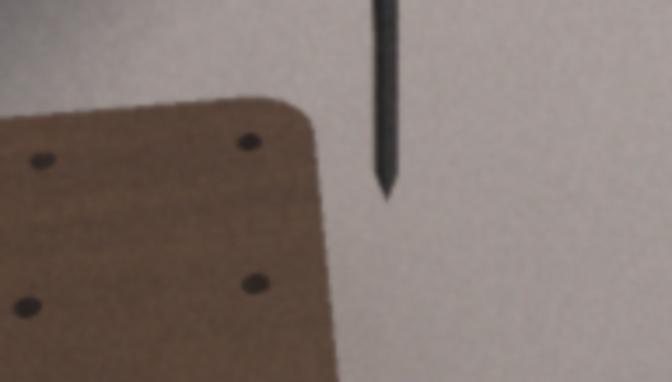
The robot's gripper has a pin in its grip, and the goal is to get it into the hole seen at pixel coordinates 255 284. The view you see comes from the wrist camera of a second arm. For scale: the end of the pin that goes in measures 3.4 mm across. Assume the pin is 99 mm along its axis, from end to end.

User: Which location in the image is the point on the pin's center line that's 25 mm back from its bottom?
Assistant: (386, 50)
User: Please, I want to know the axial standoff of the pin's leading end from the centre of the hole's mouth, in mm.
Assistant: 13 mm
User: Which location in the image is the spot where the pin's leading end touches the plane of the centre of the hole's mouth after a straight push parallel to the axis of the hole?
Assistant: (389, 268)
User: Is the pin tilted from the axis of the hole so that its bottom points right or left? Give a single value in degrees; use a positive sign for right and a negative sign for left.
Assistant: -1
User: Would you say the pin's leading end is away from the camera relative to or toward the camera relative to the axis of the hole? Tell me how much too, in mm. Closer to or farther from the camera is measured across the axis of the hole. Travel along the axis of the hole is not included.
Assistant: Away, 1 mm
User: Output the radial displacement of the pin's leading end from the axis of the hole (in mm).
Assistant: 18 mm
